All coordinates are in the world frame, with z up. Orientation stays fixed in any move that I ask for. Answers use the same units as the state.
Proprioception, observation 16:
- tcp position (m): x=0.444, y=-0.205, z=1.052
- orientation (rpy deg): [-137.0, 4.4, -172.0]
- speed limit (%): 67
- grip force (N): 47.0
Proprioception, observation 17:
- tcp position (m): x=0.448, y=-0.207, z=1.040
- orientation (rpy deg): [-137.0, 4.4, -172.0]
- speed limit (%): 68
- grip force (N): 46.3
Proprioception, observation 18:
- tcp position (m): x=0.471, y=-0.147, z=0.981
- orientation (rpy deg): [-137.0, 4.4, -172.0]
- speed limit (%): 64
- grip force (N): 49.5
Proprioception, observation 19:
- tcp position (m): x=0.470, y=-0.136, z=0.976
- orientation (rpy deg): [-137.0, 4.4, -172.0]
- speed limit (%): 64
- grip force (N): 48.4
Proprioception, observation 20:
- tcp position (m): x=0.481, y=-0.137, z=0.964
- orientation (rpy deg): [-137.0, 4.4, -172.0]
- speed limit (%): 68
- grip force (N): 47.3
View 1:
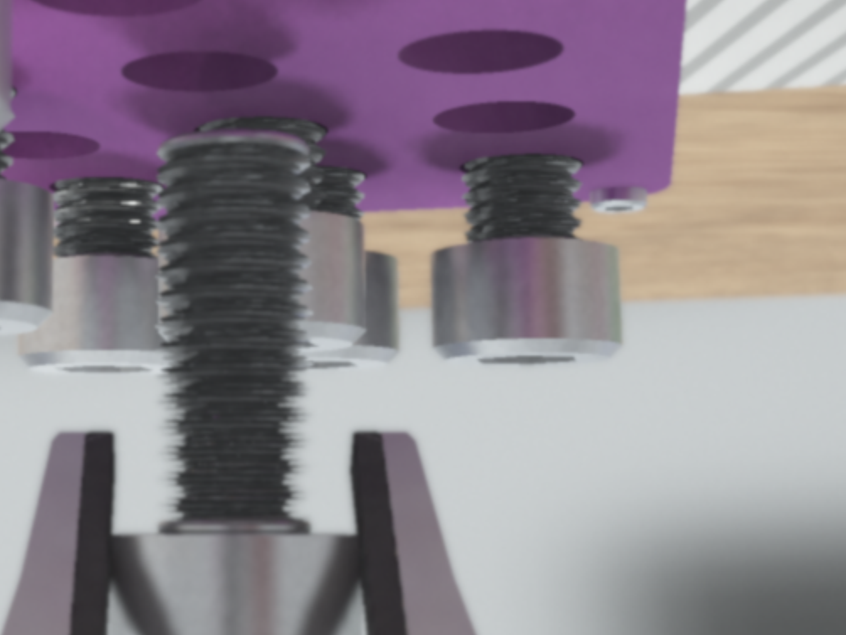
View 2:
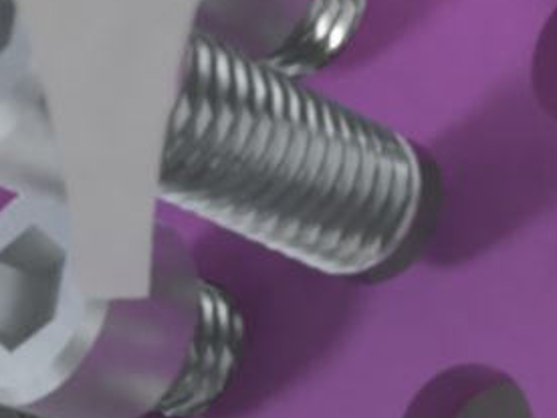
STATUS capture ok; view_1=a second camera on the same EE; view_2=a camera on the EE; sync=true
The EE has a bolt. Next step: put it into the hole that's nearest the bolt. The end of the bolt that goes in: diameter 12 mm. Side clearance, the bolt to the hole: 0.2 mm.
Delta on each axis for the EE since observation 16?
x=0.037, y=0.068, z=-0.088
